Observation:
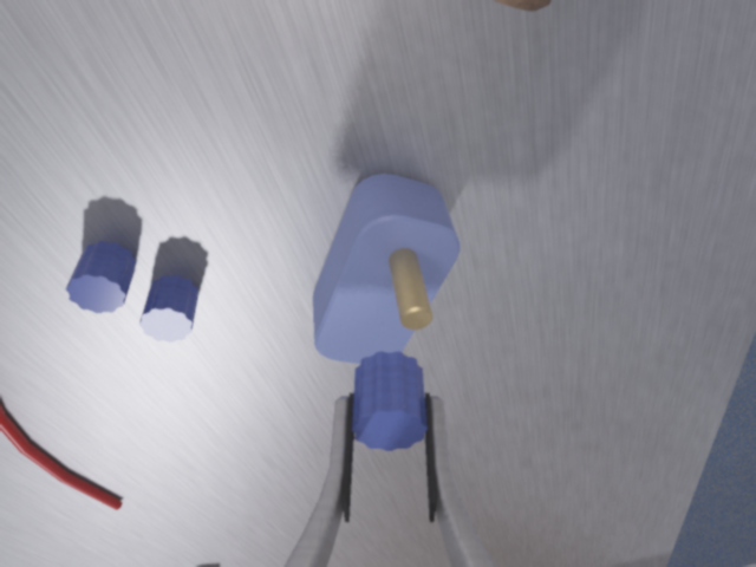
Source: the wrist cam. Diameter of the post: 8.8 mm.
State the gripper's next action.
Tilt the held part's back end 6.8° right, pivoting on its leading end. Shift the held part 0.97 cm right. Then slide it straight on.
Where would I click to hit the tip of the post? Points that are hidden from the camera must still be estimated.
(417, 320)
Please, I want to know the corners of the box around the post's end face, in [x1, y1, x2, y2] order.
[402, 310, 431, 330]
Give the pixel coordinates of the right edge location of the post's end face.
(431, 317)
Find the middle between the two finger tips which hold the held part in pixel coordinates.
(389, 404)
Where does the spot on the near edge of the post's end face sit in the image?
(415, 310)
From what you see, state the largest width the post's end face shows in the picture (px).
28 px
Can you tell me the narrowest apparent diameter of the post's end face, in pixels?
19 px
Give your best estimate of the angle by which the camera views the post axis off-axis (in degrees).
48.3°
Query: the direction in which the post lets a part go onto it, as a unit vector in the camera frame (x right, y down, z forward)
[-0.13, -0.68, 0.72]
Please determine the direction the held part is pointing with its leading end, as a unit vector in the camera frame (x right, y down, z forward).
[-0.01, -0.68, 0.73]
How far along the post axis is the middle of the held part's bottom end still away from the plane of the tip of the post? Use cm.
1.50 cm
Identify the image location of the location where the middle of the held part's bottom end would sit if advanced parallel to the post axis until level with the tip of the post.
(381, 327)
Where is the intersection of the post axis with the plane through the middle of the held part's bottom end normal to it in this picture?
(427, 365)
